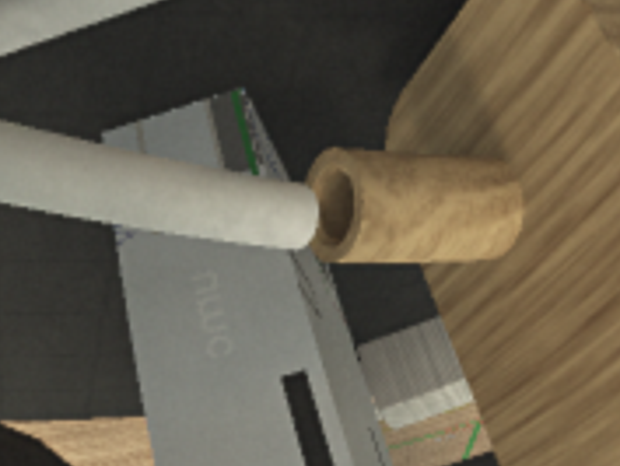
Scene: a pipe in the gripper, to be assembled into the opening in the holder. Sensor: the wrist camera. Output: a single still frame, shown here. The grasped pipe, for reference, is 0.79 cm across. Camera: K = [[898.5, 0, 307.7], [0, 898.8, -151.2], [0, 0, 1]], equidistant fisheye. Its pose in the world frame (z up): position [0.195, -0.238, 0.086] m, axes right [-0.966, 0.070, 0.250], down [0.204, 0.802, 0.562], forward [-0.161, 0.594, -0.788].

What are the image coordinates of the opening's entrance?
(331, 205)

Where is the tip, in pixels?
(297, 216)

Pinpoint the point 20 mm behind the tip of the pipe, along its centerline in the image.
(143, 191)

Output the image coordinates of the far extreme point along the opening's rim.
(313, 204)

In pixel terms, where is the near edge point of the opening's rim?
(350, 205)

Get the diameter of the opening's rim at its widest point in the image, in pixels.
71 px

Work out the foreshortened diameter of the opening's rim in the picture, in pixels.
37 px

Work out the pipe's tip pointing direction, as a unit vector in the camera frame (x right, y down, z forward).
[0.79, 0.34, 0.51]

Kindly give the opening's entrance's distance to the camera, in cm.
11.1 cm

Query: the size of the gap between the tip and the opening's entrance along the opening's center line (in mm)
5.9 mm

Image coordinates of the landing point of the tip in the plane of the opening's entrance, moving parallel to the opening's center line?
(340, 218)

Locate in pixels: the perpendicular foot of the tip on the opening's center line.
(288, 203)

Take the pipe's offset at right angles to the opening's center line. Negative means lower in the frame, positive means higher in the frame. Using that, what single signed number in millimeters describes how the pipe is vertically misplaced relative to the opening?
-1.5 mm

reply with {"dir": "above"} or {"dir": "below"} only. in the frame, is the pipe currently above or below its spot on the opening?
{"dir": "below"}

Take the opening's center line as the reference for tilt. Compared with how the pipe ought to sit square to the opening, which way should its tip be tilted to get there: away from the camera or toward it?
Toward it

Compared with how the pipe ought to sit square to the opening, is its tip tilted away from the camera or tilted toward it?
Away from the camera

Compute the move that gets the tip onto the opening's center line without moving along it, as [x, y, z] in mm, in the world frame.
[0.5, 0.9, -2.6]

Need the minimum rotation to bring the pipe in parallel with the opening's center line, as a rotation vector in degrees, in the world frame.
[0, 1, 9]

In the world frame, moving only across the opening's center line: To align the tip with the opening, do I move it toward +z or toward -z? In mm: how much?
-z, 2.6 mm

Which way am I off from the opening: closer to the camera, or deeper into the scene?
Closer to the camera.

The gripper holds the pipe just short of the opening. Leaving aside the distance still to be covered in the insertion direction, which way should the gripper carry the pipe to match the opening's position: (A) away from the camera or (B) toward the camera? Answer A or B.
A
